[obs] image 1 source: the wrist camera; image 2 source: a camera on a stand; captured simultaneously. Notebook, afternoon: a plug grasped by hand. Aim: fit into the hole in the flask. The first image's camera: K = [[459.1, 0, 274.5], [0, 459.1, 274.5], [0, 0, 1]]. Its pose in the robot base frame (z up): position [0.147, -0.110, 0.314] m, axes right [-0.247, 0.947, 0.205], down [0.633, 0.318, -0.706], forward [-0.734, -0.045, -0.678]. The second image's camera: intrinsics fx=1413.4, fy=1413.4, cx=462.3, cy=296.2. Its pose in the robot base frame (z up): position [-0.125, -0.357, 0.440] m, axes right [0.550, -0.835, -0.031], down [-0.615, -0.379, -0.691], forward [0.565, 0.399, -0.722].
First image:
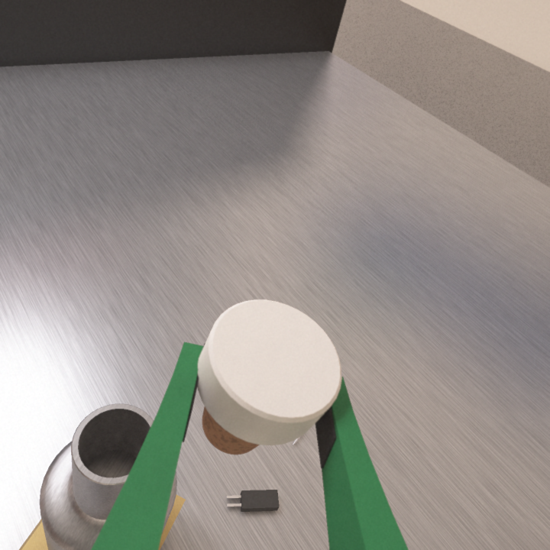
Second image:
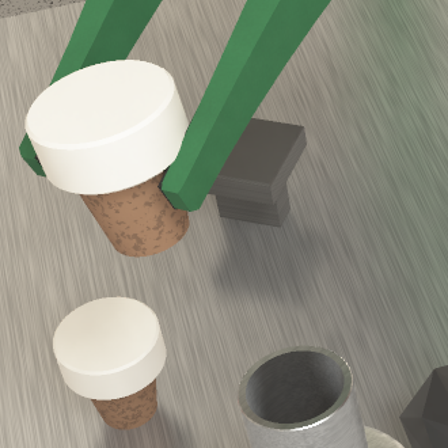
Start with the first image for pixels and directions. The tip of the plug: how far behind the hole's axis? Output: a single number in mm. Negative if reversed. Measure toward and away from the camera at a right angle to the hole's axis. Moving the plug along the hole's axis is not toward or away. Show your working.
The first image: tip at (233, 422), hole at (116, 441)
The second image: tip at (150, 231), hole at (294, 386)
Let g be the gap along the axis, d the offset away from the first image's camera, and s the offset to the right in the first image
s ≈ 40.4 mm
In the first image it looks 6.0 mm out along the axis: 0.4 g + 0.89 d - 0.22 s = 6.0
In the second image it looks 53.3 mm out along the axis: 0.71 g - 0.54 d + 0.46 s = 53.3
Solving: g = 45.9 mm, d = -3.9 mm
Final answer: -3.9
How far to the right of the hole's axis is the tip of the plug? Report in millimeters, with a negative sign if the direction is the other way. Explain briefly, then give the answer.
Tip at (233, 422), hole at (116, 441)
Gap along the axis ≈ 46.3 mm
Pushed straight in, it lands at (209, 472)
Its miss has a component of 97.7 px to the right
Scale that way ≈ 2.42 px/mm
Offset = 97.7 / 2.42 = 40.4 mm
Final answer: 40.4
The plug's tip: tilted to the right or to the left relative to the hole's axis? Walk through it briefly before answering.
Tip at (233, 422)
30 mm back along its center line: (261, 379)
If it were straight, that would be at (255, 378)
The difference has a component of 6.7 px to the right
At about 3.23 px/mm, that's 6.7 / 3.23 = 2.1 mm
Its rear end leans asin(2.1 / 30) = 4° that way, so its tip points to the left
Final answer: left
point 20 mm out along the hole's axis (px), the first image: (118, 419)
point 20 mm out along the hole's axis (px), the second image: (282, 338)
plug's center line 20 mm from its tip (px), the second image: (128, 175)
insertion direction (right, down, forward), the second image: [0.10, 0.73, 0.68]
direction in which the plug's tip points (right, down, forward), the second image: [0.16, 0.74, 0.66]
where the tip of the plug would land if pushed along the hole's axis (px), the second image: (188, 345)
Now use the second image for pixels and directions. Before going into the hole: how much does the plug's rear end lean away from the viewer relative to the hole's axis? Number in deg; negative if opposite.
2
